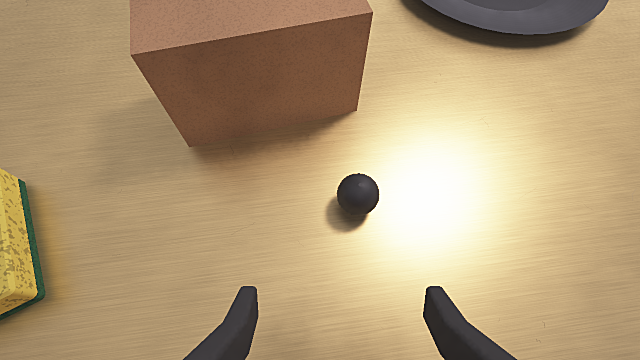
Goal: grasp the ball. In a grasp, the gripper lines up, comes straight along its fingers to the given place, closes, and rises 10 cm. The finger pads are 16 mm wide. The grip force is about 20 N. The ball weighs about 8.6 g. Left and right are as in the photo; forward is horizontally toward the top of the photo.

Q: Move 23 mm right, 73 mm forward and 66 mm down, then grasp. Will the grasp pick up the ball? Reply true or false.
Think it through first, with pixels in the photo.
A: Open fingertips: (314, 205) and (413, 205)
Their height above the table: 13 mm
Way in: clear.
The fingers overlap it by 11 mm from their tips.
Width at the pads: 28 mm
Once gripped, the pads press on it about 15° from head-on.
Weight: about 8.6 g
Center of mass: (358, 194)
The pads can hold that.
Answer: true

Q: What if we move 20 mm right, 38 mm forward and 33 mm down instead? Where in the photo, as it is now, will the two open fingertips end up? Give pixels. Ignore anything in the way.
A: (308, 238) and (431, 238)
